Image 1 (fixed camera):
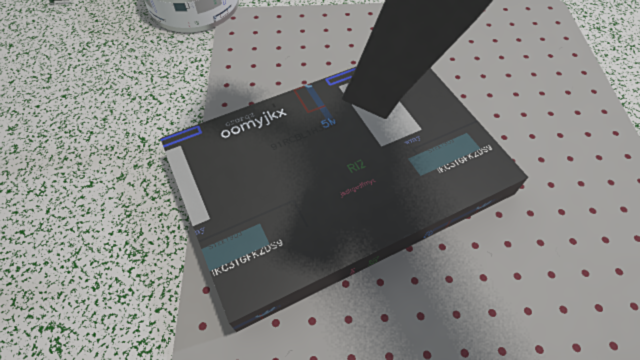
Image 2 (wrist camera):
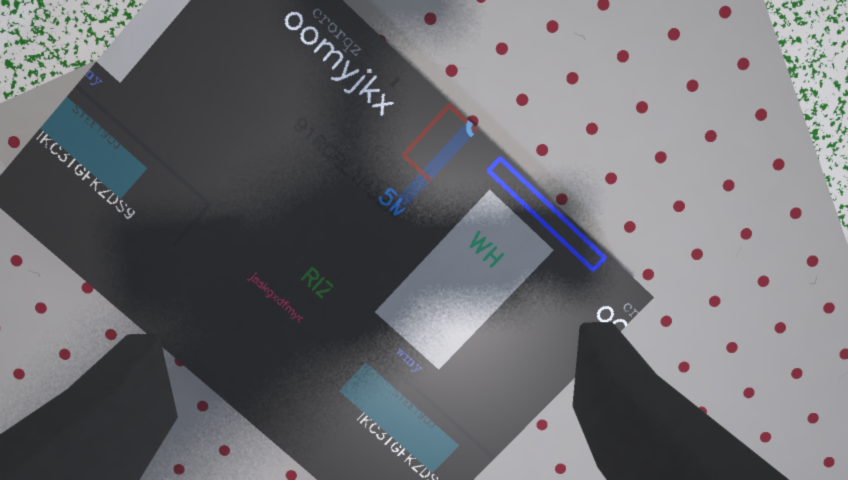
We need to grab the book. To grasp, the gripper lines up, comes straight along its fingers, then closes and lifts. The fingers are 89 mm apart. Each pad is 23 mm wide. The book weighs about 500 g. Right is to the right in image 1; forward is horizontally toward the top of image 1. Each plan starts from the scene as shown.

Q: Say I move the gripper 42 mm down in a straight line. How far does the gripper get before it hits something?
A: All the way

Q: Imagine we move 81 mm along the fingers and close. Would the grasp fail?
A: Yes

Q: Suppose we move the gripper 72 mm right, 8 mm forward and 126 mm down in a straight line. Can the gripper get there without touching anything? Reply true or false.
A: false
